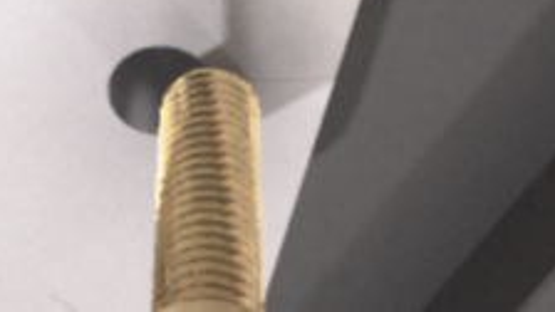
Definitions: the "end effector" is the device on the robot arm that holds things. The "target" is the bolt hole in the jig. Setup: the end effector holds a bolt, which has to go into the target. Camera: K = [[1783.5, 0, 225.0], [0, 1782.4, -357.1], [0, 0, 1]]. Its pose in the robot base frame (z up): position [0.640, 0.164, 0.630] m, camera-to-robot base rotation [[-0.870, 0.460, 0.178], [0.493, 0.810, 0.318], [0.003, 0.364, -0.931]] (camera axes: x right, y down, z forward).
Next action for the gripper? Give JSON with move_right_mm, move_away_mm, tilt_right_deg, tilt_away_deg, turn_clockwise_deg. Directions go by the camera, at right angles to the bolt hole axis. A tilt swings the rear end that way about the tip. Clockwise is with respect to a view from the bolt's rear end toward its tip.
{"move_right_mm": -5.1, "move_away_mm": -0.7, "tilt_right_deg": 0, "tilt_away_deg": 0, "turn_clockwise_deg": 0}
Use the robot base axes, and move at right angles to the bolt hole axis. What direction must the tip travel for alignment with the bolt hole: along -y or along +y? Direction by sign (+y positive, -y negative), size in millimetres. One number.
-3.3
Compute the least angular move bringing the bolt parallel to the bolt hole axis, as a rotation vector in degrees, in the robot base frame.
[0, 0, 0]
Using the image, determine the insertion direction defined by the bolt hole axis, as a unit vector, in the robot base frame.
[0.00, 0.00, -1.00]
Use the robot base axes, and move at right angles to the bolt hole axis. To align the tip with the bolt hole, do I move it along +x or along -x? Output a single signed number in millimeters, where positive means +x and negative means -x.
3.9
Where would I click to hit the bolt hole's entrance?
(160, 91)
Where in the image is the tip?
(210, 106)
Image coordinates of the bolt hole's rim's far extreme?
(159, 135)
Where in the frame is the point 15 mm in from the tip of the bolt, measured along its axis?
(208, 203)
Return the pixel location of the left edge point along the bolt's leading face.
(163, 105)
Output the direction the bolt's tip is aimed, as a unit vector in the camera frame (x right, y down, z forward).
[0.00, -0.37, 0.93]
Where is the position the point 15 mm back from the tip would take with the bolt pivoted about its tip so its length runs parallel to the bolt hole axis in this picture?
(209, 203)
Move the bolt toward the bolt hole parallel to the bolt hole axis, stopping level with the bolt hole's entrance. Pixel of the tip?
(210, 98)
